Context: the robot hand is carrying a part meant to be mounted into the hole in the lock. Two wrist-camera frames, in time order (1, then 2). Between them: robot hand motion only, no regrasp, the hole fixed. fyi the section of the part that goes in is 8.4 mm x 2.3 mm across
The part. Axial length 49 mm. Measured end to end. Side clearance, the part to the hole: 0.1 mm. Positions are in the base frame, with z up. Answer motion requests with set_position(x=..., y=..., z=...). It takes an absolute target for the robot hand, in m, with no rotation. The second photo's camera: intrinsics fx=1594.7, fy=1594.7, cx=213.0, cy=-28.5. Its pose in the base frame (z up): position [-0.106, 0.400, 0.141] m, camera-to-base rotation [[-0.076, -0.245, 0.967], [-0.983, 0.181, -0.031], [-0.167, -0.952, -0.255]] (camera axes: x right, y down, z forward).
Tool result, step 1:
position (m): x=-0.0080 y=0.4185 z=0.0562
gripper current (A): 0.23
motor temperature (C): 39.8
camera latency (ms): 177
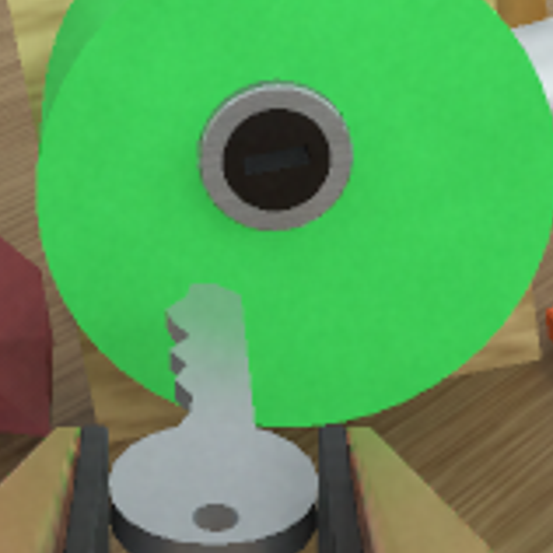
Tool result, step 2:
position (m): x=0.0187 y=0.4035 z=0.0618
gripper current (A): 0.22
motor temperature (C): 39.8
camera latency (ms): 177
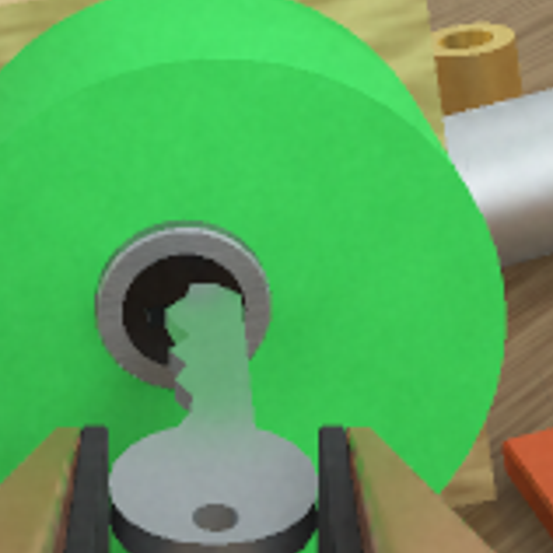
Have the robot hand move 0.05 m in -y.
set_position(x=0.0187, y=0.3535, z=0.0618)
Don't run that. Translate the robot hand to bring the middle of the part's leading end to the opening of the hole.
set_position(x=0.0231, y=0.4061, z=0.0577)
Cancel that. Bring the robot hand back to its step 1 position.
set_position(x=-0.0080, y=0.4185, z=0.0562)
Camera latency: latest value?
177 ms
